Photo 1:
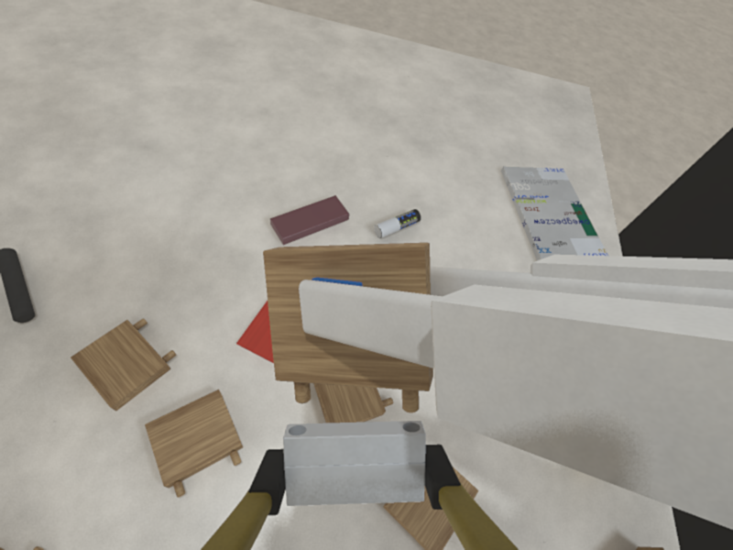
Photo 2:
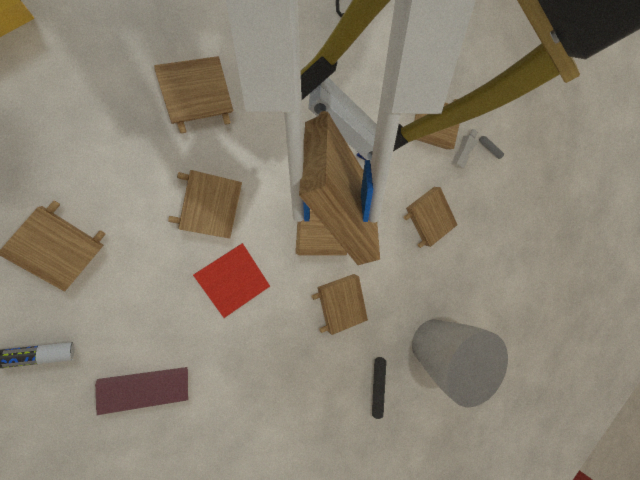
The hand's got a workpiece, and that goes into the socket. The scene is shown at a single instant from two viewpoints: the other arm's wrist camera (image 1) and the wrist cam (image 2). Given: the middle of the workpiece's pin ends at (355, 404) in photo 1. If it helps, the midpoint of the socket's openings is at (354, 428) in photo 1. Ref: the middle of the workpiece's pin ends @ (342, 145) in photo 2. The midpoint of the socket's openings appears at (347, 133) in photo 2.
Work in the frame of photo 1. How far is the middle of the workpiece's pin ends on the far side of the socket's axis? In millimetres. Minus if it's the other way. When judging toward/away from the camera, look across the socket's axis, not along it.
3

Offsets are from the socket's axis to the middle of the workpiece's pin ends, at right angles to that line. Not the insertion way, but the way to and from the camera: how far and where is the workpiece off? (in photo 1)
3 mm too far from the camera

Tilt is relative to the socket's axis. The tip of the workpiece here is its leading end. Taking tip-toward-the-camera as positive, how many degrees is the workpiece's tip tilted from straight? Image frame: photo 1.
2 degrees

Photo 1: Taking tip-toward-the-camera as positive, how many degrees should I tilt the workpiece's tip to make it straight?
-2 degrees

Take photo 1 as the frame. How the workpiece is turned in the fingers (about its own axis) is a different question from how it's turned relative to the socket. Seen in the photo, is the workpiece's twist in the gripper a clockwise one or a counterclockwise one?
It's a counterclockwise twist.

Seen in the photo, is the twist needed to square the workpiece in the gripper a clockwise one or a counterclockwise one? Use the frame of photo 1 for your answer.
It's a clockwise twist.

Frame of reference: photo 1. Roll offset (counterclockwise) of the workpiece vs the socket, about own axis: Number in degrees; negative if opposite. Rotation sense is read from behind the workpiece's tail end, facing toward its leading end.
-18

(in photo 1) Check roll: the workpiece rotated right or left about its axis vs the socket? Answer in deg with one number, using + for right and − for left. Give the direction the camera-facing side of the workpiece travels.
-18

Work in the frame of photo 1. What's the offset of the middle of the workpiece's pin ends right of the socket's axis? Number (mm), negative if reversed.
0

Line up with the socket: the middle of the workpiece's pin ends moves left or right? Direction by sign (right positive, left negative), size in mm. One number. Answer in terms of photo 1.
0

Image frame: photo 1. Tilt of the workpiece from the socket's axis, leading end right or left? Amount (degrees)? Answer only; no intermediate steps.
Right, 3°

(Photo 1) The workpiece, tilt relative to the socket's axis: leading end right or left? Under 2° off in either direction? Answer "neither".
Right

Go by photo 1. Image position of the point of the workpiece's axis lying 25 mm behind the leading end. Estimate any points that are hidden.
(350, 333)

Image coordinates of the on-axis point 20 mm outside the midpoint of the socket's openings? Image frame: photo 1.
(353, 372)

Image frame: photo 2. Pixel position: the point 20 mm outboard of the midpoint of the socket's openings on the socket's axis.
(348, 158)

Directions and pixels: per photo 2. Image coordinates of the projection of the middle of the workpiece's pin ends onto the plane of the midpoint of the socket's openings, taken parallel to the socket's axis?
(342, 136)

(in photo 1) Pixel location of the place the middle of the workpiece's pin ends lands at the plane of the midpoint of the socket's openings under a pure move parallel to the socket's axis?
(355, 423)

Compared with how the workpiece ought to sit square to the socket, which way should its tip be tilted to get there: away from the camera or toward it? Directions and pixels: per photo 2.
Away from the camera

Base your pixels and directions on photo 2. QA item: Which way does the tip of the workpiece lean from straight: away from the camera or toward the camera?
The tip leans 3° toward the camera.
